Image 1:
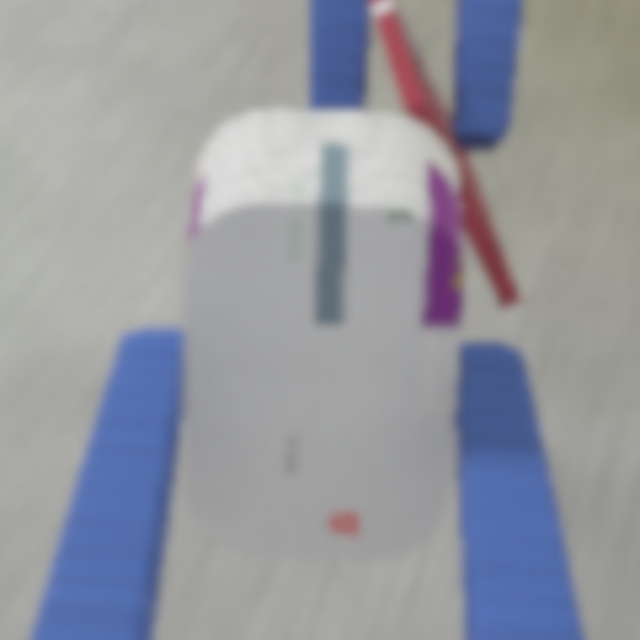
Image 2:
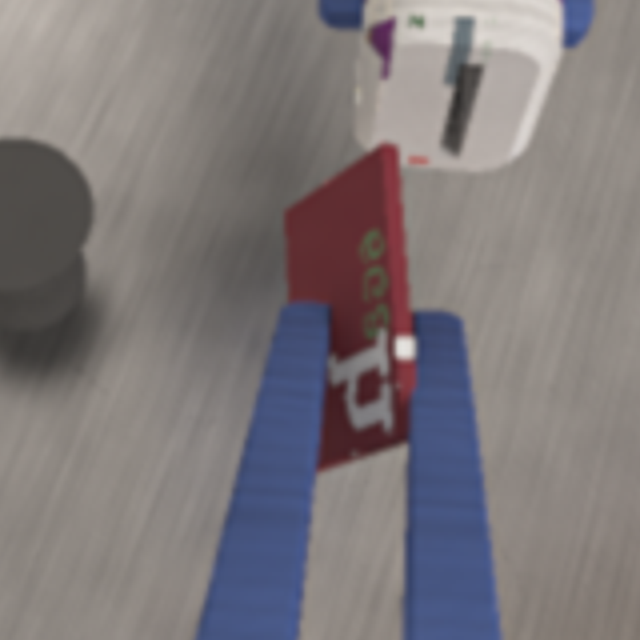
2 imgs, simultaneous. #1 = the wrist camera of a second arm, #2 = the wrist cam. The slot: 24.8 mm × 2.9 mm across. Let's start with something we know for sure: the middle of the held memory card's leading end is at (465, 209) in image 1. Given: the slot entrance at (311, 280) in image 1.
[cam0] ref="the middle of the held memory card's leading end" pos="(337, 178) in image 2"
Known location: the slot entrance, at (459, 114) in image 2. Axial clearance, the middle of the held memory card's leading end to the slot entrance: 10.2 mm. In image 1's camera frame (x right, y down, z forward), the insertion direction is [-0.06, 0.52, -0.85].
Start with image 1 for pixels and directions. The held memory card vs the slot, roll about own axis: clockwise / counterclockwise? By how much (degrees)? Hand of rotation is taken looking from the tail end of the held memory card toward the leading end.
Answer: 26 degrees clockwise
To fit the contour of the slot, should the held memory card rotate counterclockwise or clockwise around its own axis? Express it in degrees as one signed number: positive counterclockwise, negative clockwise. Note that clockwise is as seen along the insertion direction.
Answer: +26
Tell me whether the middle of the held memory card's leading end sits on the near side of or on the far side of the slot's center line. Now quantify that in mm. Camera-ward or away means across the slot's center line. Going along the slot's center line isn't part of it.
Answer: 0.8 mm to the near side
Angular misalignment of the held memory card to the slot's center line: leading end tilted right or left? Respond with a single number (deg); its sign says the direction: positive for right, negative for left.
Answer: +7
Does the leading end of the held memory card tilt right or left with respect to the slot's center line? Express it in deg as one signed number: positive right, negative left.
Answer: +7
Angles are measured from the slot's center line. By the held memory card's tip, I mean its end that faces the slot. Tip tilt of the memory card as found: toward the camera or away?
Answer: As found, the tip is tilted 4° toward the camera.
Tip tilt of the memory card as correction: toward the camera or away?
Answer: As correction, the tip should be tilted 4° away from the camera.
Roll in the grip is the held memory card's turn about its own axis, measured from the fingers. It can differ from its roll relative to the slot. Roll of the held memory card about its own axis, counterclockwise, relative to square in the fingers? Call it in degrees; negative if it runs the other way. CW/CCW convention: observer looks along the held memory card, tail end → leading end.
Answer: -29
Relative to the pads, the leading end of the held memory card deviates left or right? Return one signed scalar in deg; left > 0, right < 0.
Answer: -7
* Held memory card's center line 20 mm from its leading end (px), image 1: (432, 113)
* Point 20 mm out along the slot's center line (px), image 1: (318, 162)
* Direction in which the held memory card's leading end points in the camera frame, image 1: [0.07, 0.46, -0.88]
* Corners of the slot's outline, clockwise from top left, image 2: (459, 63), (485, 65), (459, 158), (436, 157)
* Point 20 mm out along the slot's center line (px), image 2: (453, 272)
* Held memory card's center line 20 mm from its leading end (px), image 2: (347, 349)
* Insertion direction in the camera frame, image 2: [0.07, -0.91, 0.40]
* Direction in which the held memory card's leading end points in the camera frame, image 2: [-0.06, -0.94, 0.33]
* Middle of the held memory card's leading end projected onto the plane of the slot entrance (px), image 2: (343, 99)
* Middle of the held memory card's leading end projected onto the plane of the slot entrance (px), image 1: (469, 273)
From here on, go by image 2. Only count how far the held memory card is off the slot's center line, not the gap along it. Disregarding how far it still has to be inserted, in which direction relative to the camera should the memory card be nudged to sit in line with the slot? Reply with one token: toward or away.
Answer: away
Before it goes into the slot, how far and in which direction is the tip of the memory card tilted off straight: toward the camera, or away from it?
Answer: 4° toward the camera
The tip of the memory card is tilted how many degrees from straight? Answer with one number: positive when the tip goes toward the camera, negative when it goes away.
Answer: +4°
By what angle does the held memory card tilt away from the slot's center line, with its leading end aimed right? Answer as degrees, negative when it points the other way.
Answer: -7
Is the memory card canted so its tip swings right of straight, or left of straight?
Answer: Left
